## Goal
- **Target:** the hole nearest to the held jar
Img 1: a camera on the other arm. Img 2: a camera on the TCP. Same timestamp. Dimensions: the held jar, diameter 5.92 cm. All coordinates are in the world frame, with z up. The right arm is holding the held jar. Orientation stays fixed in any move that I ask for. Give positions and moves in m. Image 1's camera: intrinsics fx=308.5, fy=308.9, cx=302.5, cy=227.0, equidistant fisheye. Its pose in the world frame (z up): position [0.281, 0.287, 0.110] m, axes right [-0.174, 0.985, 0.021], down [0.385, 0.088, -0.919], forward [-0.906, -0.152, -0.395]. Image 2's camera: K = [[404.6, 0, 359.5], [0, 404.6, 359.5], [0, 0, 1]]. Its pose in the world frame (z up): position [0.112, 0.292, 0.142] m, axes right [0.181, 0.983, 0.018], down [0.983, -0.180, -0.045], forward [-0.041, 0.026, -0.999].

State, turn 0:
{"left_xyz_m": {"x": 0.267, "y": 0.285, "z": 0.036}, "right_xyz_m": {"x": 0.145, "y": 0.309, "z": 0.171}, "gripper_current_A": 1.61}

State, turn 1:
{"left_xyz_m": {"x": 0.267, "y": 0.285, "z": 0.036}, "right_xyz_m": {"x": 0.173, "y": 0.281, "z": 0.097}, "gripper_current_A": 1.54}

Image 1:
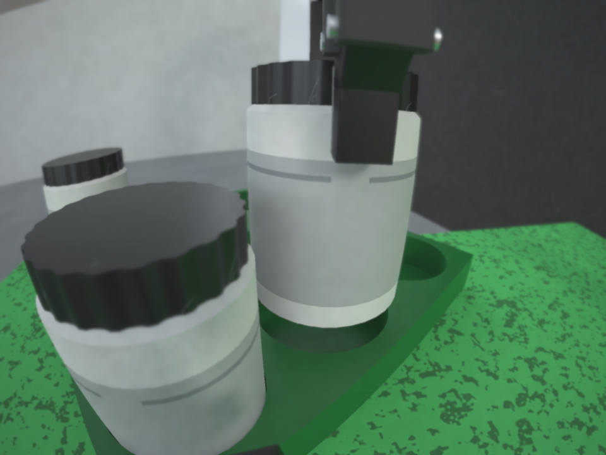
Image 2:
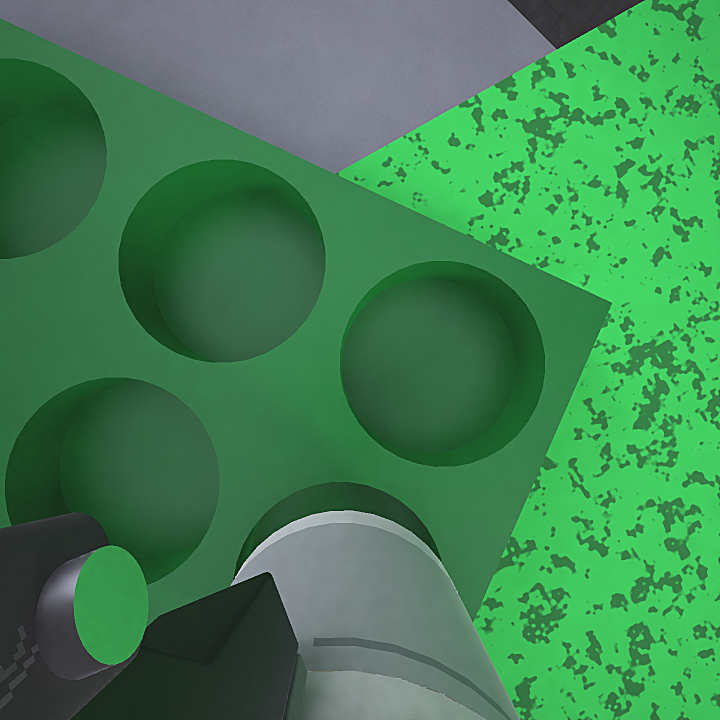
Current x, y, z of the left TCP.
{"x": 0.267, "y": 0.285, "z": 0.036}
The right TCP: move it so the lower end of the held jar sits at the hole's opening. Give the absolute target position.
{"x": 0.170, "y": 0.280, "z": 0.084}
